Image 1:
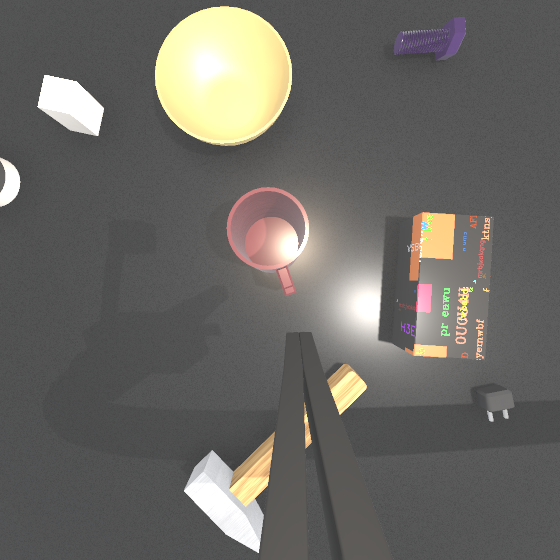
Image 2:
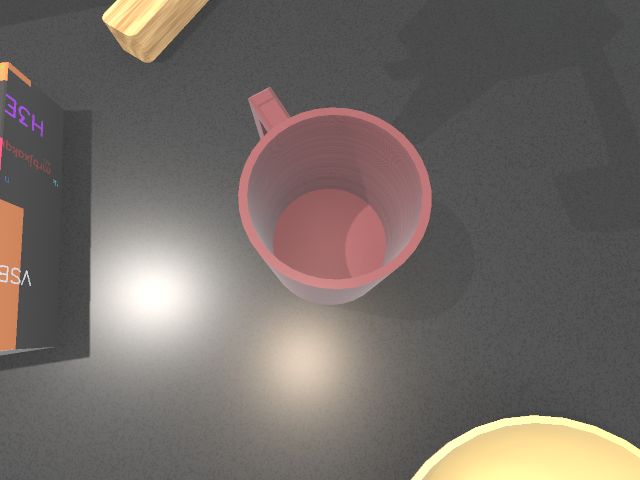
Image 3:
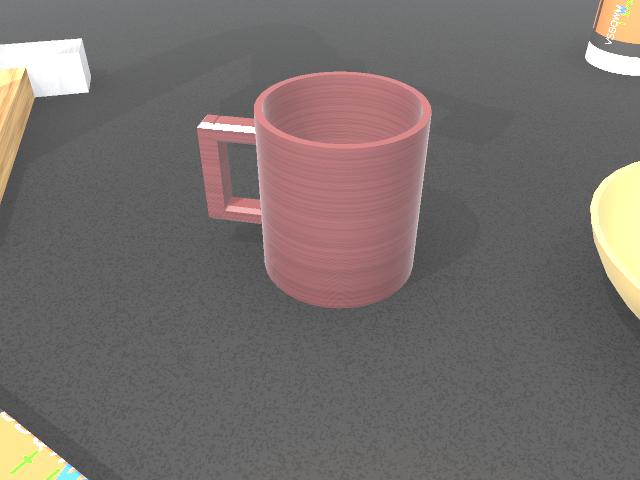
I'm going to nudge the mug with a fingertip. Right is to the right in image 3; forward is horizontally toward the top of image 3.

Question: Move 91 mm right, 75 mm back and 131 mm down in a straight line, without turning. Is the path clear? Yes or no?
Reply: No
